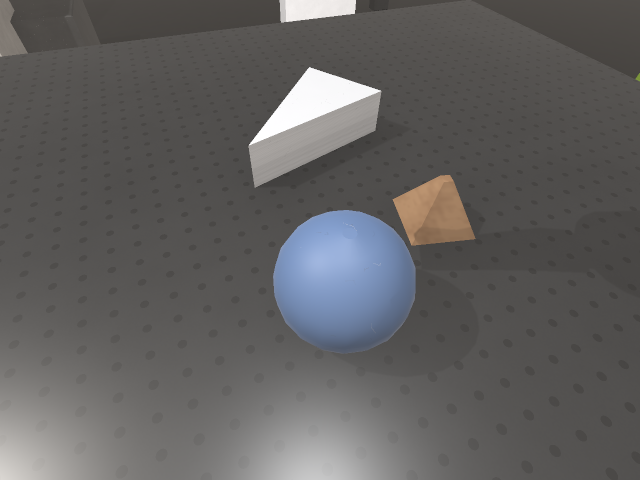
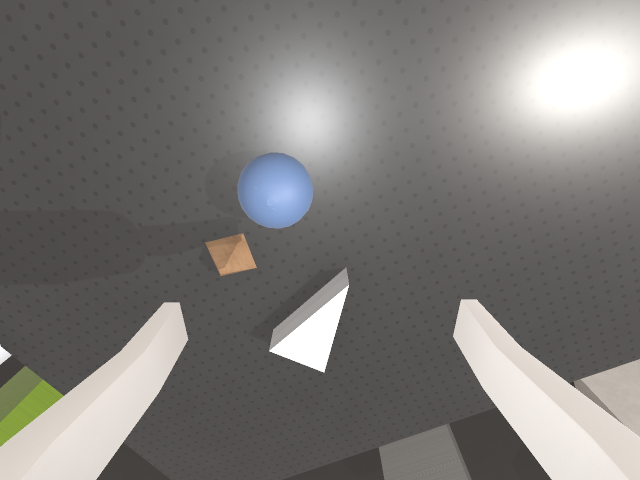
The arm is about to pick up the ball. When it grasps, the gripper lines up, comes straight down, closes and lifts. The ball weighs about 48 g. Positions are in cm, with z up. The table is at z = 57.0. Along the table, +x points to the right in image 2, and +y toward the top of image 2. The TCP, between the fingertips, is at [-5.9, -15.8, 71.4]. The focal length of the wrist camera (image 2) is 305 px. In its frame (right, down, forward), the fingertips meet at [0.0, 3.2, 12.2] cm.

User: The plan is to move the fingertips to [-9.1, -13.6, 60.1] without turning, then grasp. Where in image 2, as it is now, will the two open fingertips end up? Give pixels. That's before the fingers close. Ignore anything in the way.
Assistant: [196, 191] and [350, 190]

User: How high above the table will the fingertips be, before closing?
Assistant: 3.1 cm

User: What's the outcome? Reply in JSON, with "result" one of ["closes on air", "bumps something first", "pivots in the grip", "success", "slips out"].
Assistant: {"result": "success"}

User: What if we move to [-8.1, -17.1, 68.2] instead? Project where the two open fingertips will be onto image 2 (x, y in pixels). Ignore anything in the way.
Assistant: [171, 300] and [384, 297]

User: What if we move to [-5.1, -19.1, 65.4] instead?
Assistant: [244, 300] and [420, 298]
